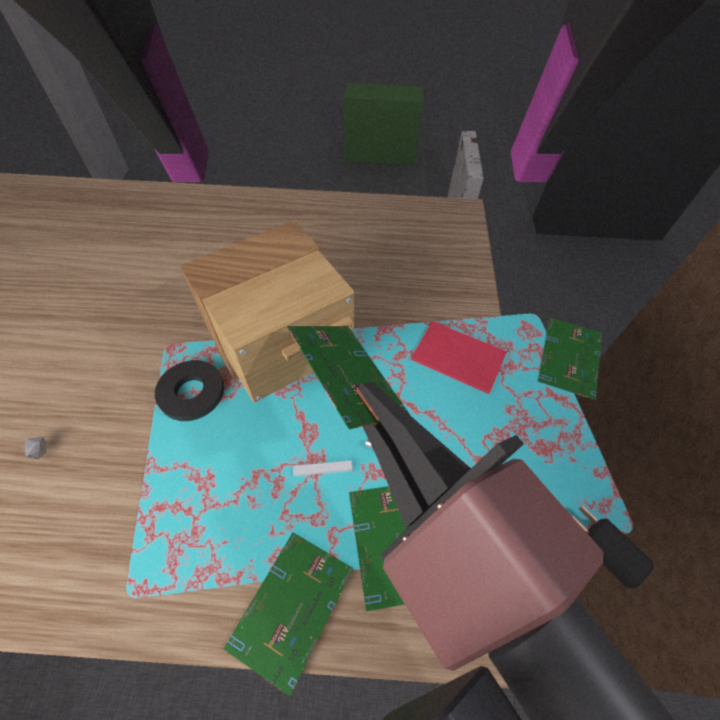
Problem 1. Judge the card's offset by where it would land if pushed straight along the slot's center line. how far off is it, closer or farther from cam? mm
closer, 25.5 mm
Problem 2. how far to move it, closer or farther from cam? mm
farther, 25.5 mm
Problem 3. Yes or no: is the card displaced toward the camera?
Yes
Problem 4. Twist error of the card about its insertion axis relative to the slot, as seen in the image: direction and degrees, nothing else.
clockwise 31°
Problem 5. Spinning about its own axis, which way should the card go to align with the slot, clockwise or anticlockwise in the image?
It should go anticlockwise.
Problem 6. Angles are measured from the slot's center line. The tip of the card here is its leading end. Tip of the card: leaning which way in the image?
Right
